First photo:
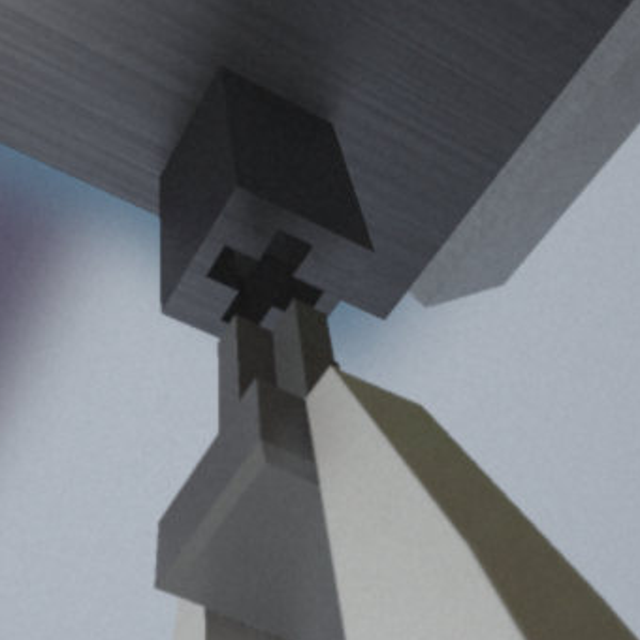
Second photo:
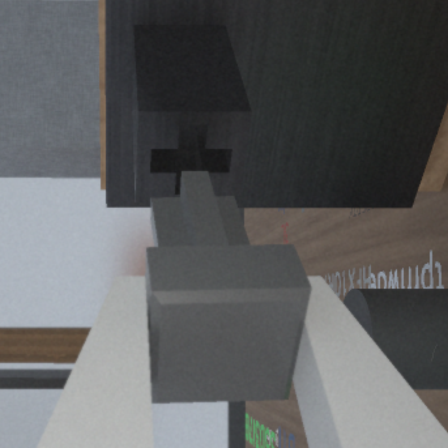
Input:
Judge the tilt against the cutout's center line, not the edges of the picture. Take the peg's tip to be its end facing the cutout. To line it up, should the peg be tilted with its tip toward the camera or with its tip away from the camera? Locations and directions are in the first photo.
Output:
Tilt it 3.9° with its tip toward the camera.

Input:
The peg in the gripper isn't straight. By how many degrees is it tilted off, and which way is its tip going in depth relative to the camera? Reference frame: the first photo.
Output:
3.9°, tip away from the camera

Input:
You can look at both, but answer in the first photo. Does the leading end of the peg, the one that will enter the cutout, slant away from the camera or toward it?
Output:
away

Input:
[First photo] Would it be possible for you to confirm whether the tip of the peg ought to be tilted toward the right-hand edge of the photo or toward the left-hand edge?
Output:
It ought to be tilted toward the left-hand edge.

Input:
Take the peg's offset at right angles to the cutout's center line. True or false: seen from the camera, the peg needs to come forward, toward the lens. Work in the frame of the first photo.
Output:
True
